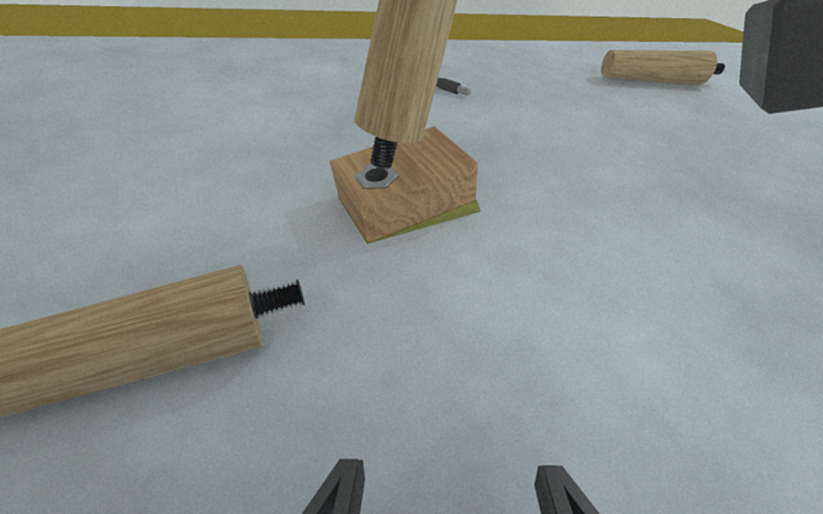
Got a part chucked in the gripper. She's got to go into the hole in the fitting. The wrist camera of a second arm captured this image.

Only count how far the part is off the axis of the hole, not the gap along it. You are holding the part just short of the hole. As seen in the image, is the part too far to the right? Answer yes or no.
Yes

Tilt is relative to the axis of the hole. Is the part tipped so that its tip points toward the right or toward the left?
Its tip points toward the left.

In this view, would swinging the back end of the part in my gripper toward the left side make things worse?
No

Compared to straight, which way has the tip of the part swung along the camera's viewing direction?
Toward the camera

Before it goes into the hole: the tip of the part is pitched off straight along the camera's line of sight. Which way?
Toward the lens

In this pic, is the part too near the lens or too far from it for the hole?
Too near

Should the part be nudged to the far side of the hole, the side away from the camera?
Yes

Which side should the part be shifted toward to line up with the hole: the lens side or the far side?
the far side
